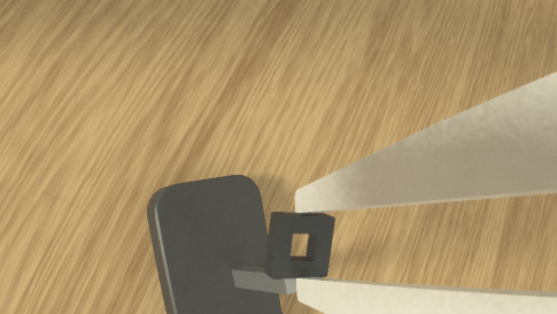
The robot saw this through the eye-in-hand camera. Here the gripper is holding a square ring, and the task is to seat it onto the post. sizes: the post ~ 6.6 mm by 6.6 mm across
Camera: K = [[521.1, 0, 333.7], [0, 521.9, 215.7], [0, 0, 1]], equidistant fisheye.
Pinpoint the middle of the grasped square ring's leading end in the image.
[295, 242]

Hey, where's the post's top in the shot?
[294, 282]

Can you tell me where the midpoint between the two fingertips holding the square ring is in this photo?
[301, 245]

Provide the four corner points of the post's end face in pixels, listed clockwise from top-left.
[283, 274], [300, 269], [304, 289], [287, 294]

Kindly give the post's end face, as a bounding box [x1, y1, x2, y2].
[283, 269, 304, 294]

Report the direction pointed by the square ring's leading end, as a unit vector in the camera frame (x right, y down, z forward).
[-0.51, -0.22, 0.83]

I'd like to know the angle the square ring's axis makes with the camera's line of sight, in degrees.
31°

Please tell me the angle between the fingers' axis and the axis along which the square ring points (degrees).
17°

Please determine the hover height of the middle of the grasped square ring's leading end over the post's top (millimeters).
10.3 mm

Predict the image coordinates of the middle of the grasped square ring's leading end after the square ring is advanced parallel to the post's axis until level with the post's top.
[277, 243]

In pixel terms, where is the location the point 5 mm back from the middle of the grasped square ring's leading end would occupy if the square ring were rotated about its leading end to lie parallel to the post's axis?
[305, 242]

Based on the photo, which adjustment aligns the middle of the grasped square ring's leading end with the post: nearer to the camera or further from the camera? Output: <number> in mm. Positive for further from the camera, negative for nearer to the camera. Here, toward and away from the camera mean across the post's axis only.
7.0

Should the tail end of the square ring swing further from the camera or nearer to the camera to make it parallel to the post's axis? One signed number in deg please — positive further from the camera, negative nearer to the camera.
5

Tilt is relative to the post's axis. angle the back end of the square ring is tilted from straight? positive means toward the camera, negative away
+5°

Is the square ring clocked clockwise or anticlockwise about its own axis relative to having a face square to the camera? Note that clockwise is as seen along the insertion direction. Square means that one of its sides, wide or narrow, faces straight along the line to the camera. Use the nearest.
anticlockwise

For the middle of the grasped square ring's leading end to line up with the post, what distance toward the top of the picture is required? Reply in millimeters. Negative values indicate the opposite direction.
-12.0

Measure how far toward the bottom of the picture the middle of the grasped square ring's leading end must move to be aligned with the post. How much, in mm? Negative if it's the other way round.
12.0

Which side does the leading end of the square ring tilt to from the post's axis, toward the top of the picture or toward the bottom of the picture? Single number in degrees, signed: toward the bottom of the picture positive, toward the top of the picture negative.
-16

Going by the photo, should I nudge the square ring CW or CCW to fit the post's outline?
Nudge it 11° CCW.

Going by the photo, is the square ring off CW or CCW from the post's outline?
It's off 11° CW.
